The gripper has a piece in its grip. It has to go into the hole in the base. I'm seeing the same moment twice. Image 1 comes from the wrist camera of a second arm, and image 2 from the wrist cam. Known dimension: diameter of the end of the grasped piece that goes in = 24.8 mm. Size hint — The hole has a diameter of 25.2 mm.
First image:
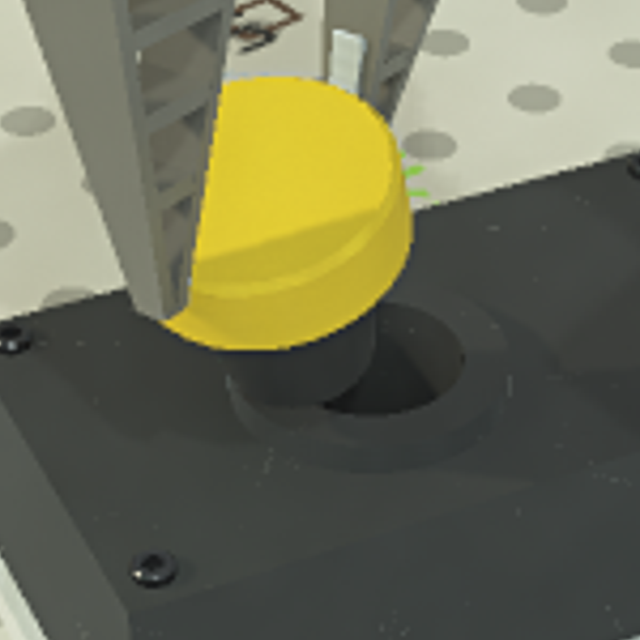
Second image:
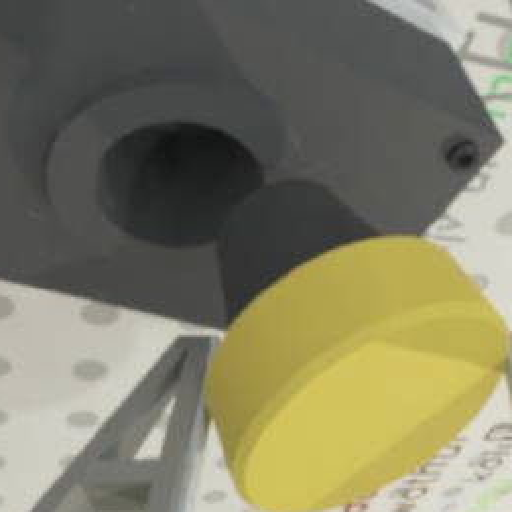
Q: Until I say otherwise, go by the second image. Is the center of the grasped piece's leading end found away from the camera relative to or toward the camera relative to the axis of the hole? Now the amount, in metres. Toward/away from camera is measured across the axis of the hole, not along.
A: away, 0.001 m

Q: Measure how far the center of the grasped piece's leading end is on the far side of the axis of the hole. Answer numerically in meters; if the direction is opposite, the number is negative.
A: 0.001

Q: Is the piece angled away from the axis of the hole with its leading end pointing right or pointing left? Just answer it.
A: left

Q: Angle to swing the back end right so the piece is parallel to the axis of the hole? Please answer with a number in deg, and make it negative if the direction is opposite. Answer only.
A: -17
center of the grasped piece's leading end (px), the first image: x=300, y=348
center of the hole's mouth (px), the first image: x=369, y=356
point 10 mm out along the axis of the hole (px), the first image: x=370, y=296
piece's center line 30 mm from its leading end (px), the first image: x=257, y=191
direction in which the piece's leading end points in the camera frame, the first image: [0.11, 0.62, 0.78]
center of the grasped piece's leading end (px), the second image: x=279, y=232
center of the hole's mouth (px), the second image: x=181, y=189
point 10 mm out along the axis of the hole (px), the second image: x=179, y=236
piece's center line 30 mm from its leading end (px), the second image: x=375, y=402
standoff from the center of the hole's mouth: 0.010 m
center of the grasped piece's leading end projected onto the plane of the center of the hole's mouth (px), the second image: x=275, y=188
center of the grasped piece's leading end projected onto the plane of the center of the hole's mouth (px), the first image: x=300, y=407

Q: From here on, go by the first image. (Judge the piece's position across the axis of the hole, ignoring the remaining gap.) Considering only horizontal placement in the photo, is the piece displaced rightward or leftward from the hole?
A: It's displaced leftward.

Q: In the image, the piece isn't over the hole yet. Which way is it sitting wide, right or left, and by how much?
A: Left, 9 mm
